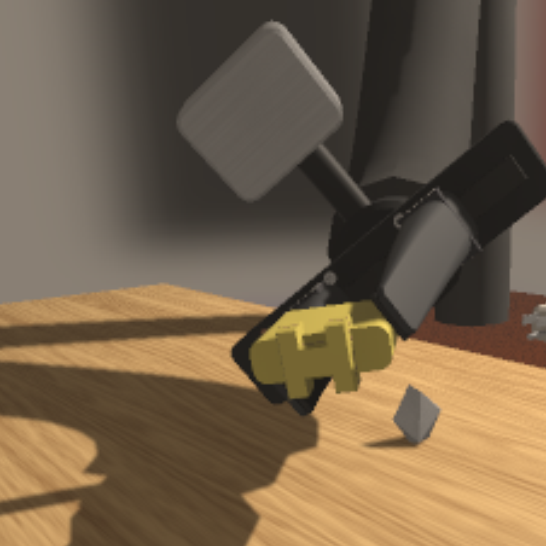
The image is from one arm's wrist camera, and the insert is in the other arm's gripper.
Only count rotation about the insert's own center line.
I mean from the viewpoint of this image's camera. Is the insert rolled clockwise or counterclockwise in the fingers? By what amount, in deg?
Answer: clockwise, 30°
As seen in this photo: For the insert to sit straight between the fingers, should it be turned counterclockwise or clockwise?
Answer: counterclockwise
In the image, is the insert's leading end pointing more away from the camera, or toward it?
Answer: toward
